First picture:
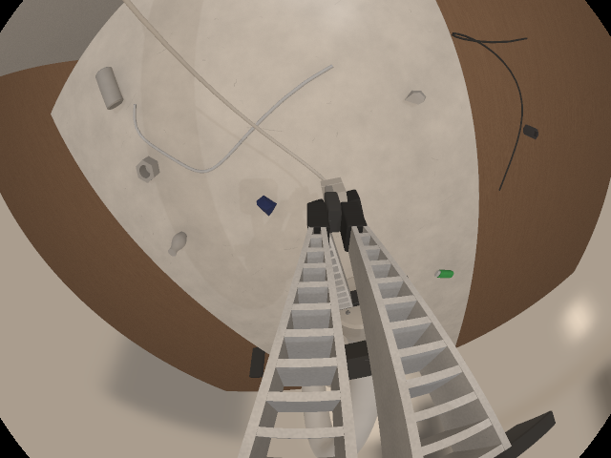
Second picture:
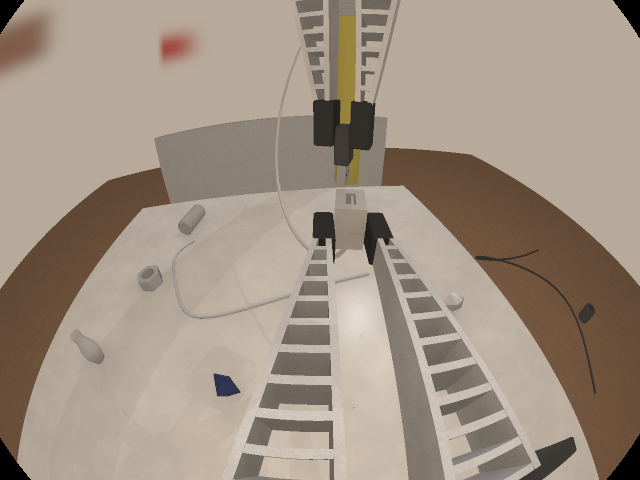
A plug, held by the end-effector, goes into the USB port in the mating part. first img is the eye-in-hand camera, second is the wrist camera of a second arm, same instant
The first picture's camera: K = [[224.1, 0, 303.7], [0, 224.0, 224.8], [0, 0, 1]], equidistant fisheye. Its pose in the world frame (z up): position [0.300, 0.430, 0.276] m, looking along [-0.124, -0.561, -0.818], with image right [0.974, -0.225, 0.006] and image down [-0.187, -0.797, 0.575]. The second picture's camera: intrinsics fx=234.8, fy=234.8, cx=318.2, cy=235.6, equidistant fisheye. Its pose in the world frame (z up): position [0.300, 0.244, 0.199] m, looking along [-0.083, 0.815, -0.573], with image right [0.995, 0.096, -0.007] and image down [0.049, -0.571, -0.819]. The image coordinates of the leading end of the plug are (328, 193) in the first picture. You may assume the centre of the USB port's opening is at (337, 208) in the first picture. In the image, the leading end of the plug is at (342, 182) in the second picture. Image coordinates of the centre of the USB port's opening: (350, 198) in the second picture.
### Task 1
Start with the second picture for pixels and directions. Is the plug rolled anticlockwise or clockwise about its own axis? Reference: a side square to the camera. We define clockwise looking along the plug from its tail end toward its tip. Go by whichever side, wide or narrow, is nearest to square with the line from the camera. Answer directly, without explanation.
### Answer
clockwise
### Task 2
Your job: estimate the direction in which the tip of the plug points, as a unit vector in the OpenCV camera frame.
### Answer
[0.00, 0.82, 0.58]
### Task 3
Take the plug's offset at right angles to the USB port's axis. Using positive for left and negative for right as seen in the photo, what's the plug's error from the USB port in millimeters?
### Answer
+4.6 mm
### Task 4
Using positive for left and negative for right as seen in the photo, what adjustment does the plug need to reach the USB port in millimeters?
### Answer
-4.6 mm
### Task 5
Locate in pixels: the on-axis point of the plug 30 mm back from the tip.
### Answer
(345, 128)
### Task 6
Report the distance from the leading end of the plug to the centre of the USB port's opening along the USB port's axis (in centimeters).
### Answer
0.29 cm
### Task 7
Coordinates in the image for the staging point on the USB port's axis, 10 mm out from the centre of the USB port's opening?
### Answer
(352, 180)
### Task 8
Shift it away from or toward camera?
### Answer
Toward
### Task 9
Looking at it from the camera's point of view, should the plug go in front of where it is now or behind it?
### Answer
front
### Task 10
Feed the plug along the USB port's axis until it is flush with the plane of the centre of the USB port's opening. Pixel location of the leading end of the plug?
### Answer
(342, 187)
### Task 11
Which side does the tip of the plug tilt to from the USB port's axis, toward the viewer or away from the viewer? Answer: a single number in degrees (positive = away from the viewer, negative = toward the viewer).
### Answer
0.0
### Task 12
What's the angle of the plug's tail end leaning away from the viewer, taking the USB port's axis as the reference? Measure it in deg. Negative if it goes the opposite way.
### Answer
0.0
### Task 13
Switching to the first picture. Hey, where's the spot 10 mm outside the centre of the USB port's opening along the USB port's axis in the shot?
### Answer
(339, 216)
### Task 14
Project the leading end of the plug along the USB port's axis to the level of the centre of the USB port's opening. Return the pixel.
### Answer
(327, 191)
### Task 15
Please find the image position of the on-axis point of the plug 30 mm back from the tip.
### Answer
(334, 220)
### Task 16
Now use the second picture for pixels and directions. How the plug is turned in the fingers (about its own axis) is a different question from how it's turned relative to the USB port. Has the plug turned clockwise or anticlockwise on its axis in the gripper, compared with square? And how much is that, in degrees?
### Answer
0.0 degrees
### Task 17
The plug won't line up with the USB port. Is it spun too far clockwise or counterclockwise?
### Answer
It's spun 11.8° too far clockwise.
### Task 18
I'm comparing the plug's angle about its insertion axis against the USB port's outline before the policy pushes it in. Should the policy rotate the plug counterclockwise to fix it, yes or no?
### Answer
Yes.
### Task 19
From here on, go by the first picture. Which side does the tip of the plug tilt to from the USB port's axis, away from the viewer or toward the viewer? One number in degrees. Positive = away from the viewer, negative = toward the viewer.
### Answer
0.0
